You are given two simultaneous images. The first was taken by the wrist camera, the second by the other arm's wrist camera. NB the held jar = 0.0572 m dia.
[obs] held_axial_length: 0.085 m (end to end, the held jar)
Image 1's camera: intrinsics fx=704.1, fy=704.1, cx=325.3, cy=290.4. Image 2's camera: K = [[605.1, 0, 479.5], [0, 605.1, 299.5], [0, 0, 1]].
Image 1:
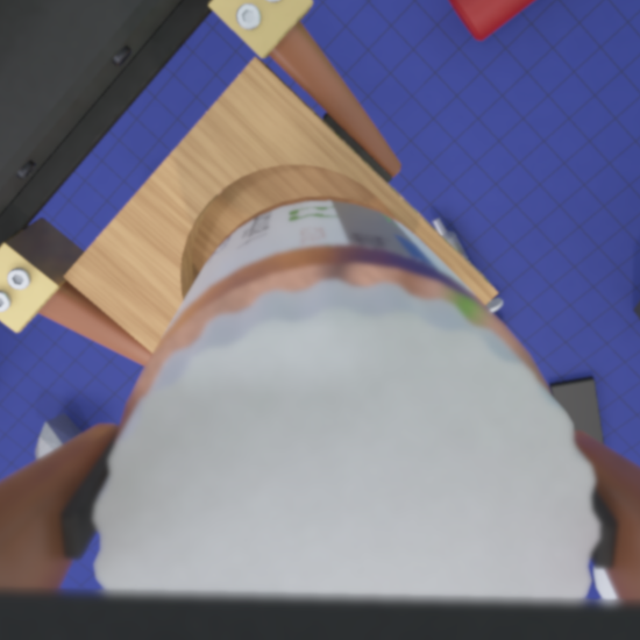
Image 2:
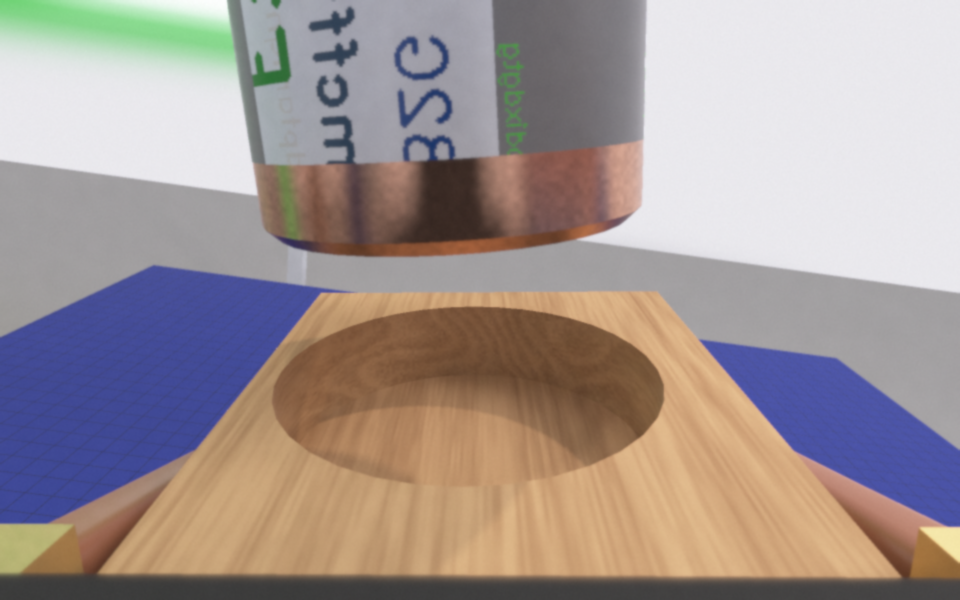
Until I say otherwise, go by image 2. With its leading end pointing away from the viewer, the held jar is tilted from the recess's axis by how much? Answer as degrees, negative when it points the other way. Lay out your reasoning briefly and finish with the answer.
If it were straight, the held jar would be seen about 78° from end-on
It's seen about 81° from end-on
Its back end leans 81 - 78 = 3° away from the viewer, so its leading end points toward the viewer
Answer: -3
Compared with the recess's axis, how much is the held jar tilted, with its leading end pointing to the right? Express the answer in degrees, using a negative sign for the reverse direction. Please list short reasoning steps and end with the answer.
Leading end at (454, 219)
20 mm back along its center line: (445, 85)
If it were straight, that would be at (452, 84)
The difference has a component of 6.3 px to the left
At about 6.78 px/mm, that's 6.3 / 6.78 = 0.9 mm
Its back end leans asin(0.9 / 20) = 3° that way, so its leading end points to the right
Answer: +3
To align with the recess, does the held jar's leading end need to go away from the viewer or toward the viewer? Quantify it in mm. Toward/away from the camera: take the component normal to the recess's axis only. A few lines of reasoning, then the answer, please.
Image 2: leading end at (454, 219), recess at (469, 370)
Image 1: leading end at (320, 322), recess at (296, 282)
Let g be the gap along the axis, d the offset away from image 2's camera, and s the offset to the right in image 2
s ≈ -1.8 mm
In image 2 it looks 23.7 mm out along the axis: 0.9 g + 0.44 d = 23.7
In image 1 it looks 7.6 mm across the axis (right is positive): 0.9 d - 0.44 s = 7.6
Solving: g = 22.6 mm, d = 7.6 mm
Answer: 7.6 mm toward
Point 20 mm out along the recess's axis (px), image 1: (291, 303)
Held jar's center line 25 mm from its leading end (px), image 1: (325, 360)
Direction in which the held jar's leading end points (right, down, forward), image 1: [-0.04, -0.24, 0.97]
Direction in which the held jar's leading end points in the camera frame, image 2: [0.06, 0.96, 0.29]
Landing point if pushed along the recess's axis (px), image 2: (457, 351)
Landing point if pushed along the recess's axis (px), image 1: (323, 296)
